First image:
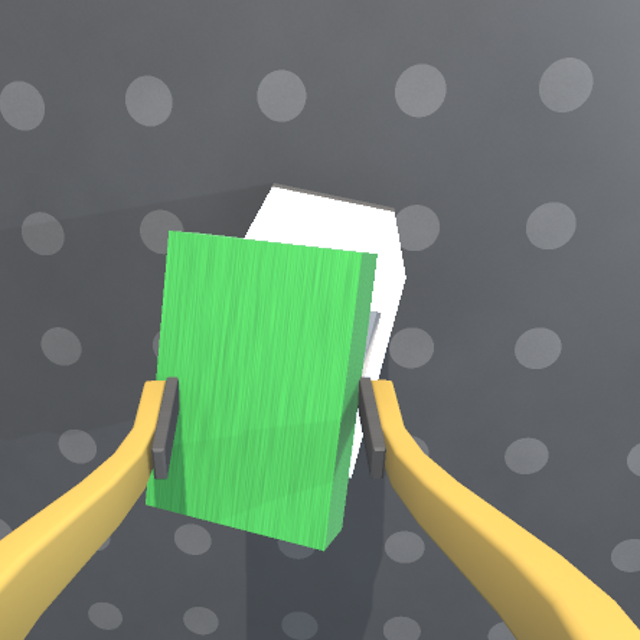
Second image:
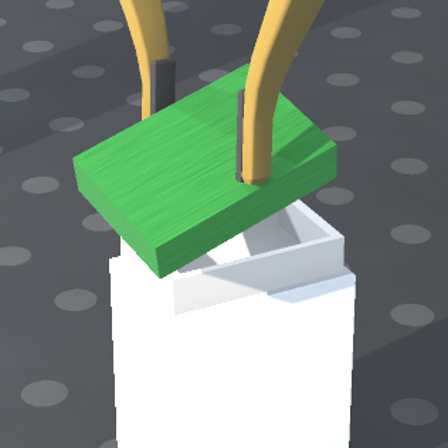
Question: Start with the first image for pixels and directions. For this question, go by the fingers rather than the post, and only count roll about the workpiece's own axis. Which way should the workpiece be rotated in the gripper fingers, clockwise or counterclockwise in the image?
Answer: Counterclockwise
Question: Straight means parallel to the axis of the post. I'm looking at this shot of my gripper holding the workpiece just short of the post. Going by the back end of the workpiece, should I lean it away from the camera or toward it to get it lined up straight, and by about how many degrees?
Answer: Away from the camera, 12.9°
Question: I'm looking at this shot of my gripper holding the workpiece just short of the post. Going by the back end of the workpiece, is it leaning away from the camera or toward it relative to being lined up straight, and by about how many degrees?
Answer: Toward the camera, 12.9°
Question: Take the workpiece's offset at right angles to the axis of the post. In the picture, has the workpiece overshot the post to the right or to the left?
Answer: It has overshot to the left.
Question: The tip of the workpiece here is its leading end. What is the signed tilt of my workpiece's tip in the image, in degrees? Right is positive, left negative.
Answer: 17.4°
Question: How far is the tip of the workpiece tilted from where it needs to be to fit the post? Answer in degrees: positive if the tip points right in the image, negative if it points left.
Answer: +17.4°
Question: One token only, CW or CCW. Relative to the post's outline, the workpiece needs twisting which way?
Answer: CW
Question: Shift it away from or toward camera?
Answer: Away
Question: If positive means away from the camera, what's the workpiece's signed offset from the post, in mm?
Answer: -11.0 mm
